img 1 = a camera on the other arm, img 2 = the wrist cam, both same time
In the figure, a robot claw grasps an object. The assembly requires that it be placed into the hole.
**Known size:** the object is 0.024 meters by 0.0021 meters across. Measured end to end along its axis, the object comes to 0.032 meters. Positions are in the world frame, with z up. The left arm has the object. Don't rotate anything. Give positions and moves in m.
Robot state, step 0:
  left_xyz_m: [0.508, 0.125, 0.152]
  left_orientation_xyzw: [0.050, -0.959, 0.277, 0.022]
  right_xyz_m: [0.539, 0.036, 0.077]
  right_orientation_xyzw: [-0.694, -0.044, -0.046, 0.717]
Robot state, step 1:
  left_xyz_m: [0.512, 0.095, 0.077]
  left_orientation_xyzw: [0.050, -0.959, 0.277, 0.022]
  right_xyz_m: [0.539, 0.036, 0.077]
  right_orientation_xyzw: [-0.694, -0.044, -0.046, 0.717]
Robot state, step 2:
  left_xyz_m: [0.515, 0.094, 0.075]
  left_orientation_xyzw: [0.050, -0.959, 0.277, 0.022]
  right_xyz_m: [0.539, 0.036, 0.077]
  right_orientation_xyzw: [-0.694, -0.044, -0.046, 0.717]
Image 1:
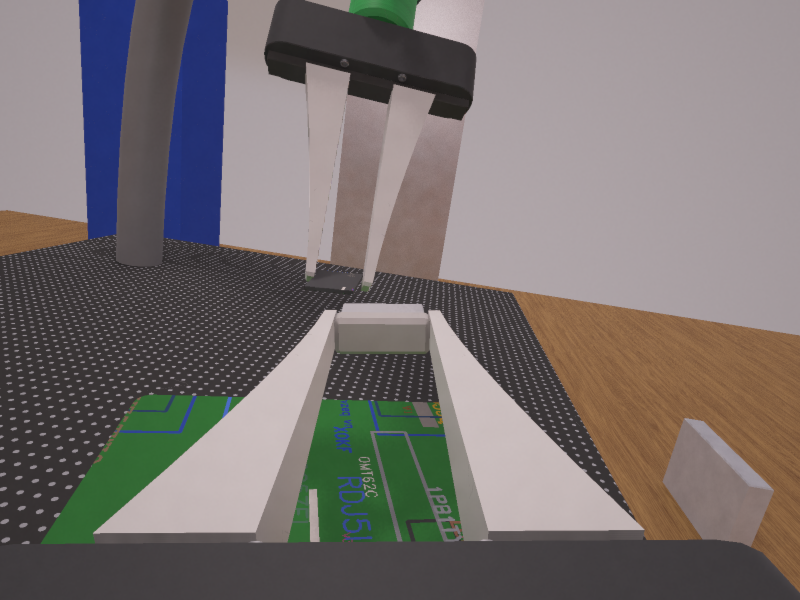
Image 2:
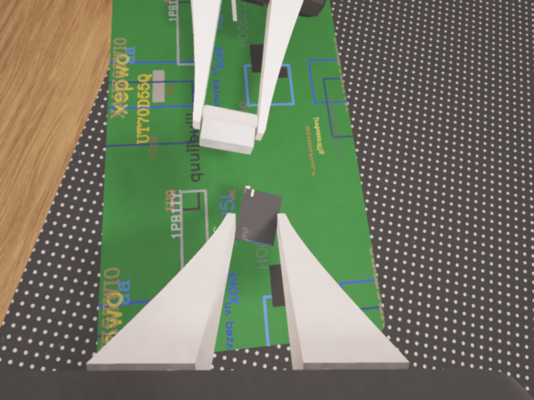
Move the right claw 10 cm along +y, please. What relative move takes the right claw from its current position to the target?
[0.000, 0.100, 0.000]

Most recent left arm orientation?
[0.050, -0.959, 0.277, 0.022]
